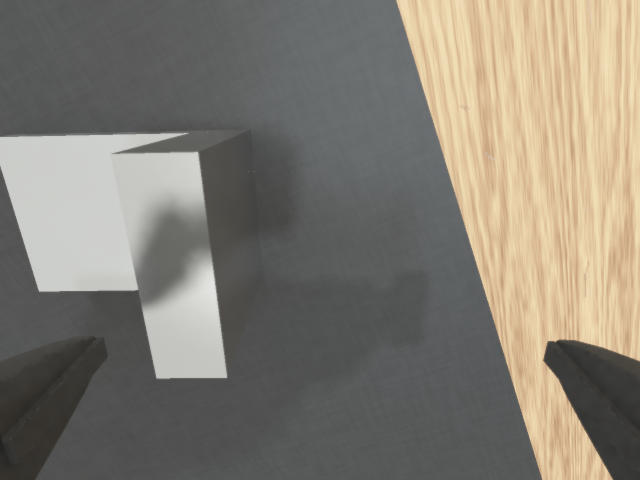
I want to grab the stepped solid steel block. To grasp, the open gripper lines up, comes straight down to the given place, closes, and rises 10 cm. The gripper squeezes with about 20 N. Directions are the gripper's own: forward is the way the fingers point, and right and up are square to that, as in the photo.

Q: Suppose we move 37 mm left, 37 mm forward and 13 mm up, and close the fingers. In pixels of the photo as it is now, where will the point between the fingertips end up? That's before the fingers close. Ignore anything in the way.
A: [201, 234]

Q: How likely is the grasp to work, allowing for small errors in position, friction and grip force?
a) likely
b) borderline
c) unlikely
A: a

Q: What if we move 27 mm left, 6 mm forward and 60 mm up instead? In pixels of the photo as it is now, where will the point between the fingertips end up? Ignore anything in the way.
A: [174, 50]

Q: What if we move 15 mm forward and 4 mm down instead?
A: [324, 326]

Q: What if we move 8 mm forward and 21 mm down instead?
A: [325, 396]

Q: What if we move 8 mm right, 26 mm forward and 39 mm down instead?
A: [349, 399]

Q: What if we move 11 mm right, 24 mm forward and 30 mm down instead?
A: [360, 381]

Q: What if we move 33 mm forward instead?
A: [324, 281]

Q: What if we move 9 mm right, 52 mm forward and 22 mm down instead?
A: [348, 313]
